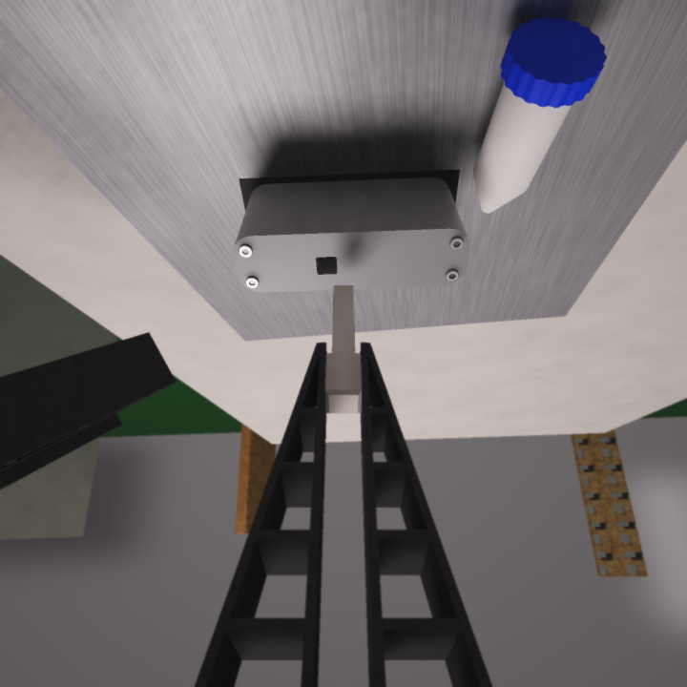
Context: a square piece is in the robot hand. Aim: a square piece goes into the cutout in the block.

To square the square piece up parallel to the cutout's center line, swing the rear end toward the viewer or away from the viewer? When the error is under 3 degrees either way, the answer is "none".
none
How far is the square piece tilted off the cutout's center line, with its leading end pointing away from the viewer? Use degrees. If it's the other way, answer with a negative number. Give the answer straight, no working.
0
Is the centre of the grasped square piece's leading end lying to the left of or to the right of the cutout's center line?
right
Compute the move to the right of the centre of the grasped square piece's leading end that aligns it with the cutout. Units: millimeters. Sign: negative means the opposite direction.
-6.4
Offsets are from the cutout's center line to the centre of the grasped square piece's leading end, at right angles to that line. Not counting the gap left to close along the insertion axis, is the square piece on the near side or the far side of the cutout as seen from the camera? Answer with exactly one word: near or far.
far
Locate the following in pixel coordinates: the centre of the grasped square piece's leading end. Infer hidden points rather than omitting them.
(343, 292)
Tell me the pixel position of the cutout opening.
(326, 265)
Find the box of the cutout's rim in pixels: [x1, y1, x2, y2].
[315, 256, 337, 274]
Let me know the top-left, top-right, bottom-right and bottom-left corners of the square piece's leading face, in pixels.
(334, 285), (352, 285), (351, 299), (335, 299)
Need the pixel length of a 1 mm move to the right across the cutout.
2.7
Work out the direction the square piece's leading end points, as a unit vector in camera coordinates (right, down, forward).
[0.00, -0.68, 0.74]
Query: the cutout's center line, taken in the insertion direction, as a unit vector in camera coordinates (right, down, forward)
[0.00, -0.68, 0.74]
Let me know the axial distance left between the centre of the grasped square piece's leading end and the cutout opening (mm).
9.8 mm
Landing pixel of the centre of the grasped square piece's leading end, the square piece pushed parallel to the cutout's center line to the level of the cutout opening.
(343, 277)
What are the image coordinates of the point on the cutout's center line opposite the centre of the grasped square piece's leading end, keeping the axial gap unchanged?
(326, 281)
